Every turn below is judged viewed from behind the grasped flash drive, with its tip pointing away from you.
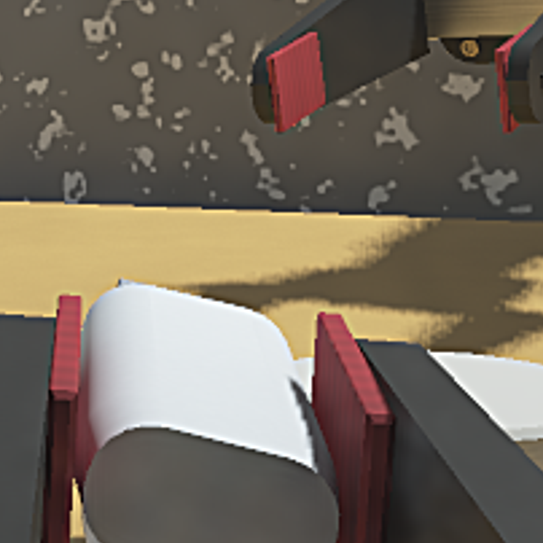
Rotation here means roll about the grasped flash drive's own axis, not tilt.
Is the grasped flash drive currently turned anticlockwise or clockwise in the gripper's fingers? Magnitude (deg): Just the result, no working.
10° clockwise
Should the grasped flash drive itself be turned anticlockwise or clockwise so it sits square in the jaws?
anticlockwise
